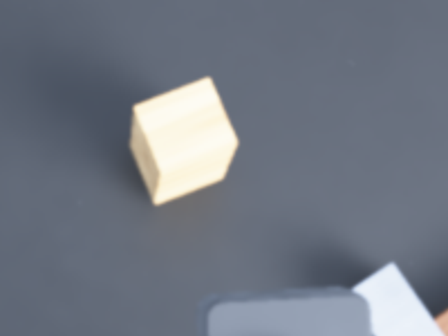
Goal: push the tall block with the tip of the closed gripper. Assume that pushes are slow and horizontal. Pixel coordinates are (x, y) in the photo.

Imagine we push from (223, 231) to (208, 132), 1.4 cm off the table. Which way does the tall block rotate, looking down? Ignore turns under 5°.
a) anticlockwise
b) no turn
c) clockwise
a
